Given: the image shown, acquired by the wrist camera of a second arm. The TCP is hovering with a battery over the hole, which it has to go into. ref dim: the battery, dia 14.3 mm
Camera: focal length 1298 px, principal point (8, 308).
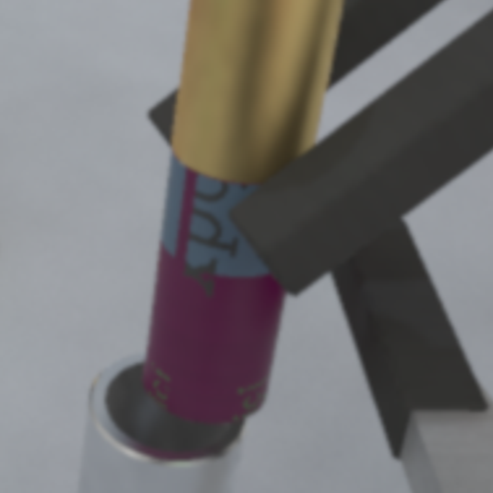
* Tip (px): (204, 387)
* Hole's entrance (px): (169, 404)
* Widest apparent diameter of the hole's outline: 130 px
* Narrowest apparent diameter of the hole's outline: 90 px
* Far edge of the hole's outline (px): (177, 361)
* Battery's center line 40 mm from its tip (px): (255, 61)
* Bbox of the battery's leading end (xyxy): [142, 351, 266, 426]
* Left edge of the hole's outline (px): (105, 391)
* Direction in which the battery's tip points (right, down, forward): [-0.04, 0.83, 0.55]
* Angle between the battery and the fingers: 51 degrees
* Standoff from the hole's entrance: 0.1 cm
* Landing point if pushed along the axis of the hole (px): (202, 395)
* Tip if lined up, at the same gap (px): (170, 395)
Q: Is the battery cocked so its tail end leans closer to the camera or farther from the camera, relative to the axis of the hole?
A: Farther
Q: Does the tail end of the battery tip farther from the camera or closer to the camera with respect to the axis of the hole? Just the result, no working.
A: Farther
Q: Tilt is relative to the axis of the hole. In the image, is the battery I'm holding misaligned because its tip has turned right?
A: Yes
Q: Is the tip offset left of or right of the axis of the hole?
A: Right
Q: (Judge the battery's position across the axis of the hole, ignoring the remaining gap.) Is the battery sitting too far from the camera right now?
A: Yes
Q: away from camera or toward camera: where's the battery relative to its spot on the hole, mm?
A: away from camera, 2 mm
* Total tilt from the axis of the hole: 8 degrees
